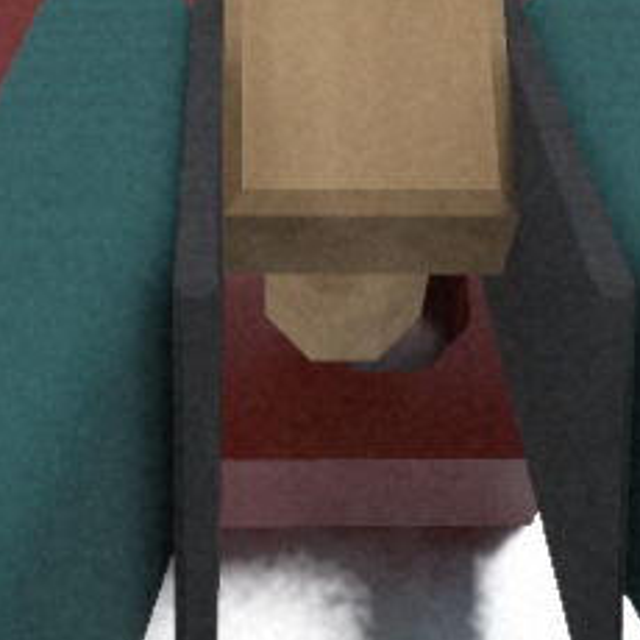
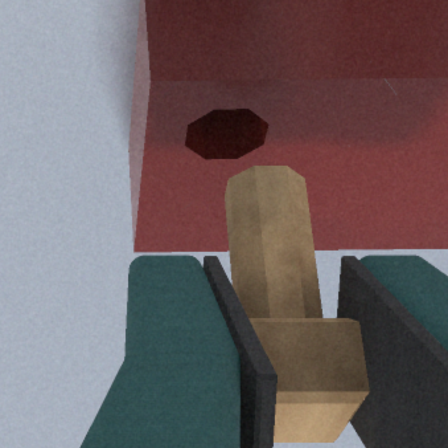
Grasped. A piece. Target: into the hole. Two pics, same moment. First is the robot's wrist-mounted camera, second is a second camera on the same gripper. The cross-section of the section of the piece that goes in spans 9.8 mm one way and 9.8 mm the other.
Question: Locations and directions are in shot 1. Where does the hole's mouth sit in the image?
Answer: (388, 290)

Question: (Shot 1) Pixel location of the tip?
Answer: (342, 284)

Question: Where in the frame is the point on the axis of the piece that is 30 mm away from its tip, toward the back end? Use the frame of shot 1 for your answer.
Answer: (364, 89)

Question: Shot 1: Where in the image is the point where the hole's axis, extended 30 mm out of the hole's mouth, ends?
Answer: (412, 131)

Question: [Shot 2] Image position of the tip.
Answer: (264, 187)

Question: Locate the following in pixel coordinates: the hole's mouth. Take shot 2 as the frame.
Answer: (226, 135)

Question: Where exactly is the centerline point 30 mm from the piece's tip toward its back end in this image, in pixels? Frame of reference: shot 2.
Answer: (287, 404)

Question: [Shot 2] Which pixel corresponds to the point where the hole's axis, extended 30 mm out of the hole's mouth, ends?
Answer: (248, 328)

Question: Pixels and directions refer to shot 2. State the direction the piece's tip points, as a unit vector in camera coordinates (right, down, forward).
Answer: [0.00, -0.88, 0.48]

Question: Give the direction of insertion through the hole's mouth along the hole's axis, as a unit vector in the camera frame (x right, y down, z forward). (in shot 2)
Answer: [-0.01, -0.86, 0.51]

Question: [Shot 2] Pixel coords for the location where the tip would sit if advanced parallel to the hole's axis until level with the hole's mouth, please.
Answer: (255, 121)

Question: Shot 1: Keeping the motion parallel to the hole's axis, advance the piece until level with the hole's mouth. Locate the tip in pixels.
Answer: (337, 333)

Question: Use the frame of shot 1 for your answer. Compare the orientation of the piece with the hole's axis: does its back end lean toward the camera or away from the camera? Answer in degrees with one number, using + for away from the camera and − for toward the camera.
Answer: +2

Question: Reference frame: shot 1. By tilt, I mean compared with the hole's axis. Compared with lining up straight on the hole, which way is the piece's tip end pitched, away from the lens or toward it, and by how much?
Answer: Toward the lens, 2°

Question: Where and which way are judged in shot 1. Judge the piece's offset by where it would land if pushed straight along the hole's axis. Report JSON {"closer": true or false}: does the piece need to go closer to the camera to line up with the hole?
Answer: {"closer": false}

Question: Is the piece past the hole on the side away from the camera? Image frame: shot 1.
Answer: No

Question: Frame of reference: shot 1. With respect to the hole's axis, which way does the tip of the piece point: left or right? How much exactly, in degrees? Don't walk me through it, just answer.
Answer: 0 degrees

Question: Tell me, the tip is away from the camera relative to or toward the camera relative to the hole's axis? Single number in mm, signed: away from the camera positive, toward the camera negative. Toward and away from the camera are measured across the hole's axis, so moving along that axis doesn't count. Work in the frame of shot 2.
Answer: -2
